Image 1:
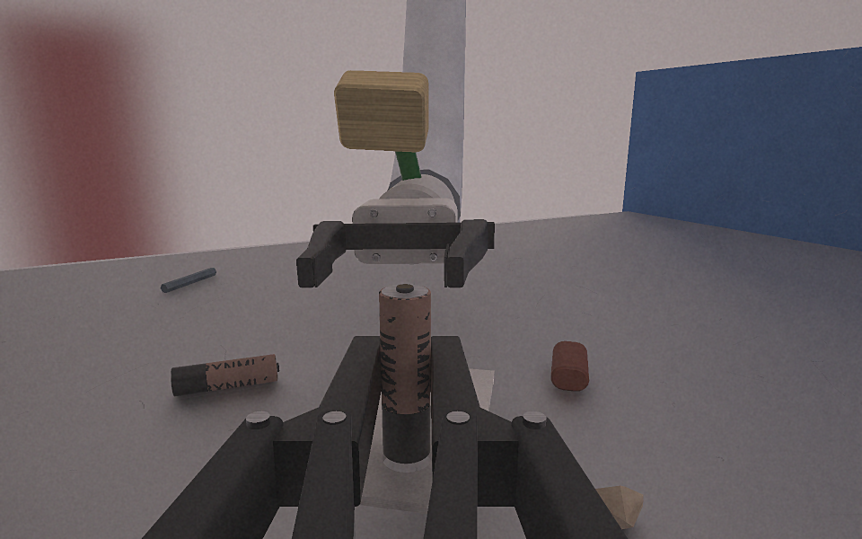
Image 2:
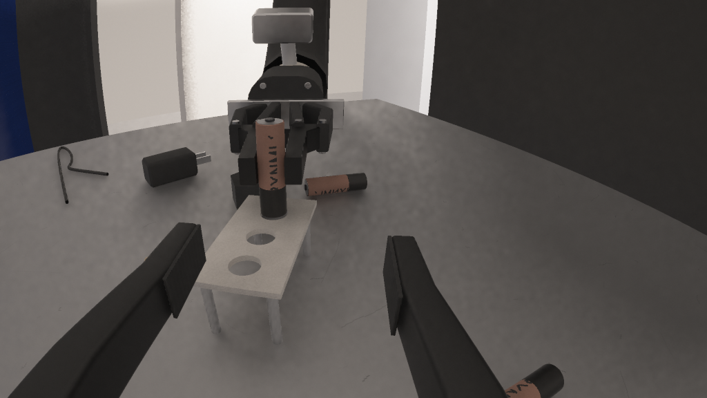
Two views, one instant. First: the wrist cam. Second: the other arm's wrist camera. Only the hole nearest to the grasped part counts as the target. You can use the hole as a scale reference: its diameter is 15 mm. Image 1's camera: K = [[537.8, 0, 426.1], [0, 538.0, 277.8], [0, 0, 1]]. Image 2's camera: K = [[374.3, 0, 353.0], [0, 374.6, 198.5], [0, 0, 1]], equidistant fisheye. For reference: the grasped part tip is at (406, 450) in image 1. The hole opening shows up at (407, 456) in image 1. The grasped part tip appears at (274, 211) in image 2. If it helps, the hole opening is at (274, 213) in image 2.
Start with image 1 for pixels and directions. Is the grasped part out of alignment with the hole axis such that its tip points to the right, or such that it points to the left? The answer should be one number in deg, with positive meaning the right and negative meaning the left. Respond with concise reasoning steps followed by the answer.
Tip at (406, 450)
50 mm back along its center line: (404, 290)
If it were straight, that would be at (404, 290)
The difference has a component of 0.0 px to the left
At about 3.65 px/mm, that's 0.0 / 3.65 = 0.0 mm
Its rear end leans asin(0.0 / 50) = 0° that way
Final answer: 0

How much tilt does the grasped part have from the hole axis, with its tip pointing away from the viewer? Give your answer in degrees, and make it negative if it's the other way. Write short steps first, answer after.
Tip at (406, 450)
50 mm back along its center line: (404, 290)
If it were straight, that would be at (404, 290)
The difference has a component of 0.0 px away from the viewer
At about 1.07 px/mm, that's 0.0 / 1.07 = 0.0 mm
Its rear end leans asin(0.0 / 50) = 0° that way
Final answer: 0
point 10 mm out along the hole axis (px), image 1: (406, 427)
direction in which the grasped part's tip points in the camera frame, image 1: [0.00, 0.96, 0.27]
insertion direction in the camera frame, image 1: [0.00, 0.96, 0.27]
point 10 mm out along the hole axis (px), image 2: (273, 196)
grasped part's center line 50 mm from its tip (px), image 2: (269, 121)
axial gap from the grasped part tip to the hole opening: 1.4 mm
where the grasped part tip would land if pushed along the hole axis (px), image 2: (274, 214)
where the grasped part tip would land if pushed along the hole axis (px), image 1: (406, 454)
